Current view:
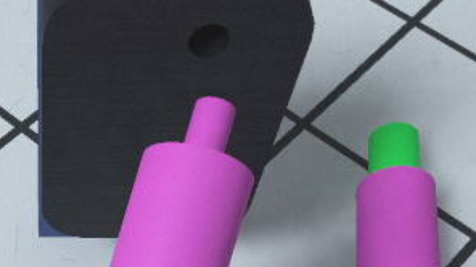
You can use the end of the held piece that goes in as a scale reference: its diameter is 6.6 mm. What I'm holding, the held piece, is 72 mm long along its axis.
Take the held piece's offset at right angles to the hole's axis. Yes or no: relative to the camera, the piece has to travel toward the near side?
Yes
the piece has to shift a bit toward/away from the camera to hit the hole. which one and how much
toward, 1.4 mm
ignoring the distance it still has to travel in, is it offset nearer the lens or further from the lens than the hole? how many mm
further from the lens, 1.4 mm
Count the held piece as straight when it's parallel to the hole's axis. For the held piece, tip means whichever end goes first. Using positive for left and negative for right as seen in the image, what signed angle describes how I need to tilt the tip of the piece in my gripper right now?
23°
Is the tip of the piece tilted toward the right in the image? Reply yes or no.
yes
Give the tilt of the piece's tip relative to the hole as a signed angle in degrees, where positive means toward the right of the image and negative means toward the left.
+23°
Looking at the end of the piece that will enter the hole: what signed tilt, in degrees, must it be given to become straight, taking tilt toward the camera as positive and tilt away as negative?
-16°
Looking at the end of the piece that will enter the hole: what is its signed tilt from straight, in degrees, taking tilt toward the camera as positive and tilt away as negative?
16°
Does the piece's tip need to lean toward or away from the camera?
It needs to lean away from the camera.
